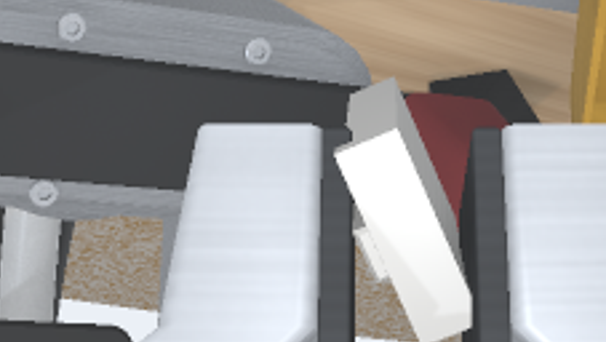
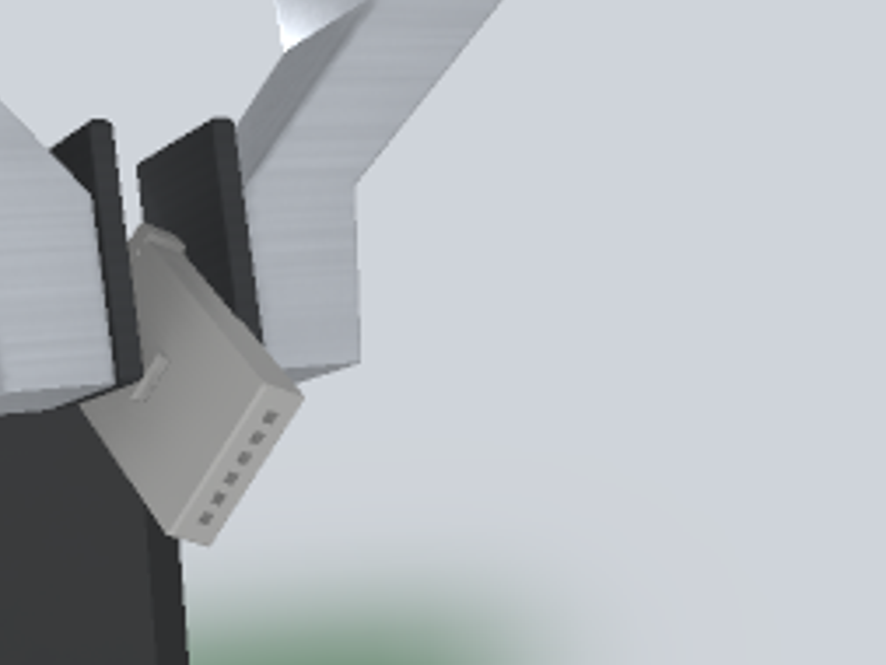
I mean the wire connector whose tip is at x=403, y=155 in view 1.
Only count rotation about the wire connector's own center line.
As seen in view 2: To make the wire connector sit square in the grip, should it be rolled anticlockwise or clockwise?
Anticlockwise
